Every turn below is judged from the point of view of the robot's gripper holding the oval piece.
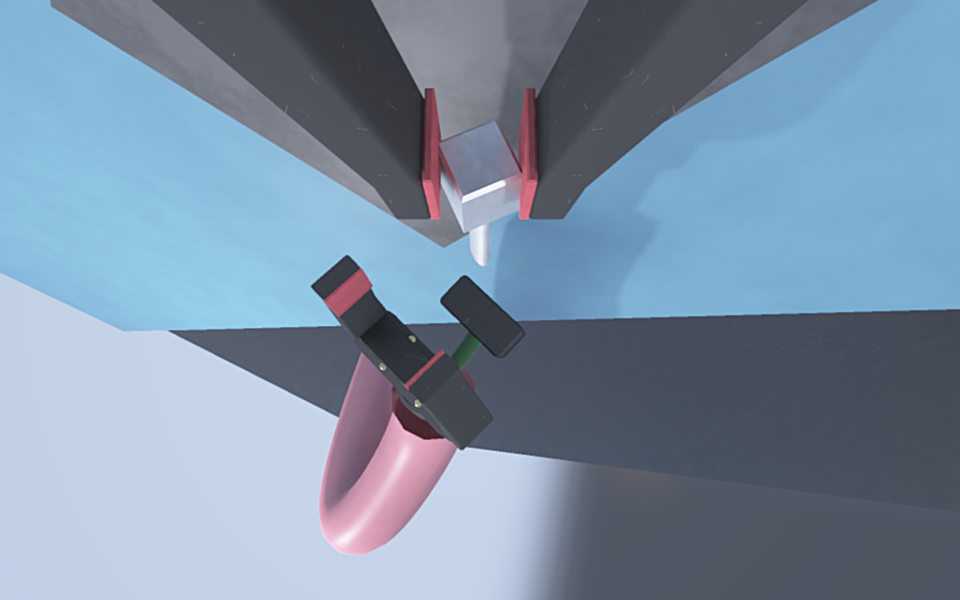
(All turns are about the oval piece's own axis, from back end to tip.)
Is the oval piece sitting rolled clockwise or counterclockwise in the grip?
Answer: counterclockwise
